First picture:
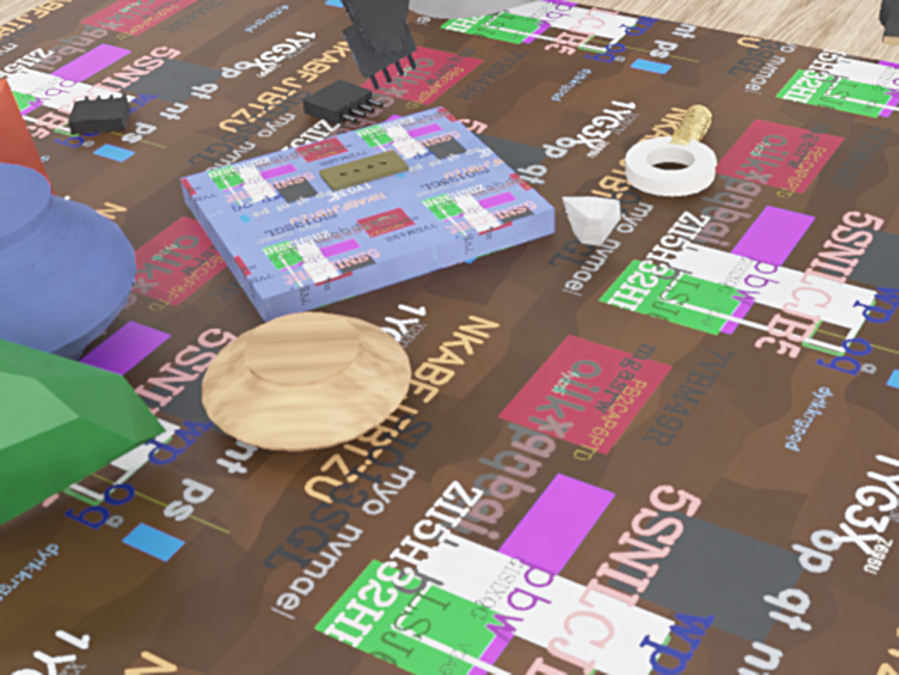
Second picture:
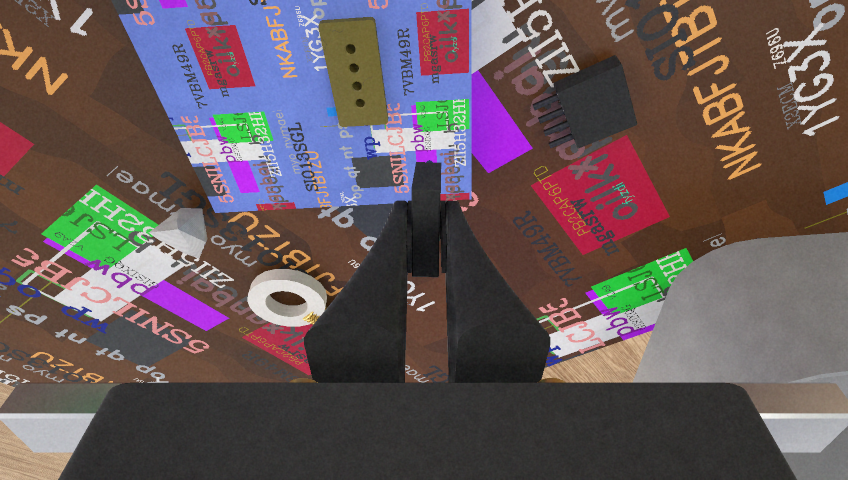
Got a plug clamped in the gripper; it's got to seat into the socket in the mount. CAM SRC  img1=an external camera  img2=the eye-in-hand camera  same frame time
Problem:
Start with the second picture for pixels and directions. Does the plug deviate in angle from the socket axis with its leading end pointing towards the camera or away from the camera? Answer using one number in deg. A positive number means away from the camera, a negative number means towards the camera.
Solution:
17

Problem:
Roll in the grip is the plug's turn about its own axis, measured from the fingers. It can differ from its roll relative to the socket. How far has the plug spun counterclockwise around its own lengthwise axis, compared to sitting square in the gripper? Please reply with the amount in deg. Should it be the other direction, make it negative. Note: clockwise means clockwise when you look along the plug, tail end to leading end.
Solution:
0

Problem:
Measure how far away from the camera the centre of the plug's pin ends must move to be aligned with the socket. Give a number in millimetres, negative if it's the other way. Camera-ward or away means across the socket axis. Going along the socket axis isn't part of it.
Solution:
-18.9

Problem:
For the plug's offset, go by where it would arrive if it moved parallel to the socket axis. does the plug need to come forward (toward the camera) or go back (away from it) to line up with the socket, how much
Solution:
forward, 18.9 mm

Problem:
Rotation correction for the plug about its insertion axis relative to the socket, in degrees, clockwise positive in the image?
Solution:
-4

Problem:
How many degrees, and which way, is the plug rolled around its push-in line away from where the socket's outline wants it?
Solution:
4° clockwise.

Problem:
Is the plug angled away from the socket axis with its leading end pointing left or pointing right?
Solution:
right

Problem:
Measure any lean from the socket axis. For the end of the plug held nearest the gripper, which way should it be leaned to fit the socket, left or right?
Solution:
right
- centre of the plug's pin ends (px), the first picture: (395, 77)
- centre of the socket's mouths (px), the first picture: (363, 168)
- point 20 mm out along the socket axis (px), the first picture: (358, 117)
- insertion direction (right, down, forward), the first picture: [0.05, 0.80, 0.60]
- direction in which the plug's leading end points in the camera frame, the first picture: [0.31, 0.66, 0.68]
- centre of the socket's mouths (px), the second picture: (355, 77)
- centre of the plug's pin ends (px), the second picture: (429, 191)
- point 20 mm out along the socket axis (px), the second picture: (347, 117)
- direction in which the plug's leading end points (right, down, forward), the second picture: [0.04, -0.45, 0.89]
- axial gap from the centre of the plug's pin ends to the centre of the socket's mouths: 21.5 mm
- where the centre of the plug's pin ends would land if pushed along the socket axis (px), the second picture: (428, 145)
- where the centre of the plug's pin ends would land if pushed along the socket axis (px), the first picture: (400, 131)

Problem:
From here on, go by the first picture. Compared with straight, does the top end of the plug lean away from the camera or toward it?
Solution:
toward

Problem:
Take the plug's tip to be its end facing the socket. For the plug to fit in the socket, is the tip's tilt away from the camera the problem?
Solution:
Yes
